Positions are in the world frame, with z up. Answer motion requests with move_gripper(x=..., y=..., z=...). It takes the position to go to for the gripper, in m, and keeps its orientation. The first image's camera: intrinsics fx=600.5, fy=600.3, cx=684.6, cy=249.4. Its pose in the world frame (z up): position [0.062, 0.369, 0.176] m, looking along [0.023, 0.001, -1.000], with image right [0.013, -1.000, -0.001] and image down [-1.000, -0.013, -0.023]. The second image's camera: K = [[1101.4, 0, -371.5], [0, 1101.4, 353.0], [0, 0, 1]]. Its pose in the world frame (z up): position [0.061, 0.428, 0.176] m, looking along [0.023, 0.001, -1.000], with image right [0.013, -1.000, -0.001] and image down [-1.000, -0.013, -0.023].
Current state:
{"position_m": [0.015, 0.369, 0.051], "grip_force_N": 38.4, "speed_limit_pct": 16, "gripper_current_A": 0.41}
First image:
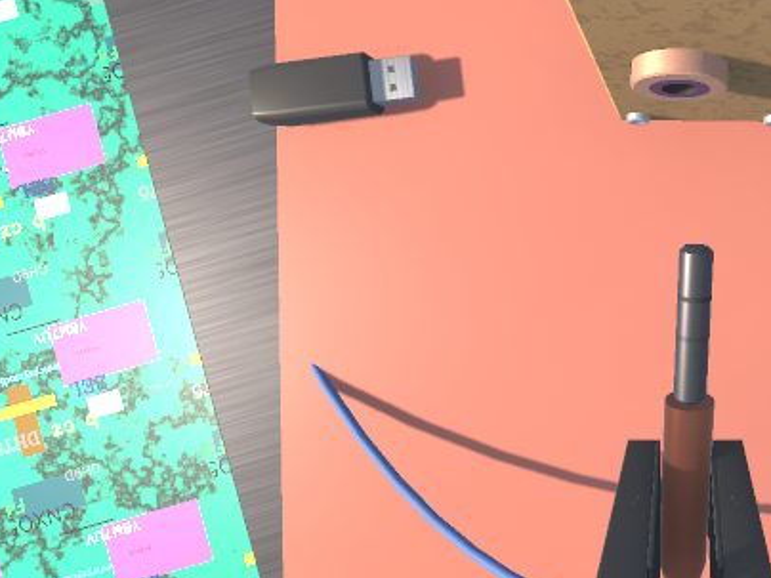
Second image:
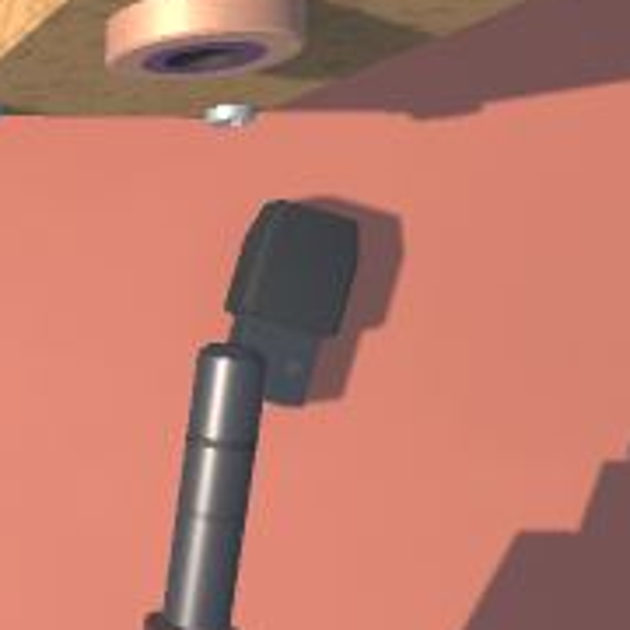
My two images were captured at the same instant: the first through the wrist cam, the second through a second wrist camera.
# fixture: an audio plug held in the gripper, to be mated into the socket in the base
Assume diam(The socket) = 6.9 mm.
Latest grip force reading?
38.4 N

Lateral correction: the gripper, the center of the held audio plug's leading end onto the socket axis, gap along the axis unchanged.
move_gripper(x=0.015, y=0.373, z=0.052)
